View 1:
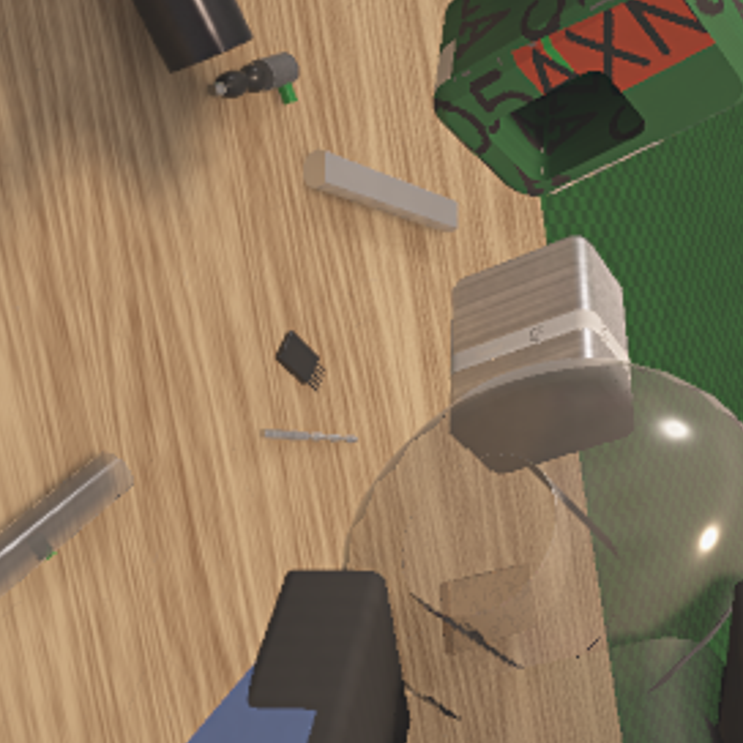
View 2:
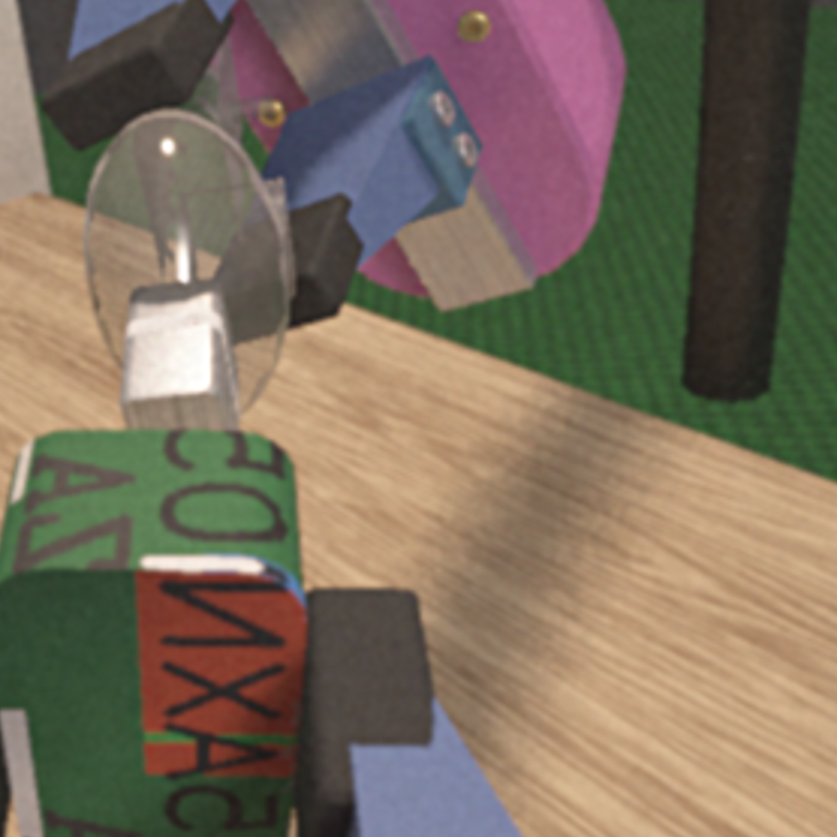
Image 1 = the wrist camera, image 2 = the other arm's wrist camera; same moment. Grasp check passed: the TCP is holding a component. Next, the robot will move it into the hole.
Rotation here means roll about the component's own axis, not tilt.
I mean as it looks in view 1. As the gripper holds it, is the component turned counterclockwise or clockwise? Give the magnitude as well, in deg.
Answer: Counterclockwise, 24°
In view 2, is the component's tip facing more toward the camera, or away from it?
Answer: Toward
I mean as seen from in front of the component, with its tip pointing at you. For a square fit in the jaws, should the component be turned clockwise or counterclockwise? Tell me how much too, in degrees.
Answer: Counterclockwise, 24°
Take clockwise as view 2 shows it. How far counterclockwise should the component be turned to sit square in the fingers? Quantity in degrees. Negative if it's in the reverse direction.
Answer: +24
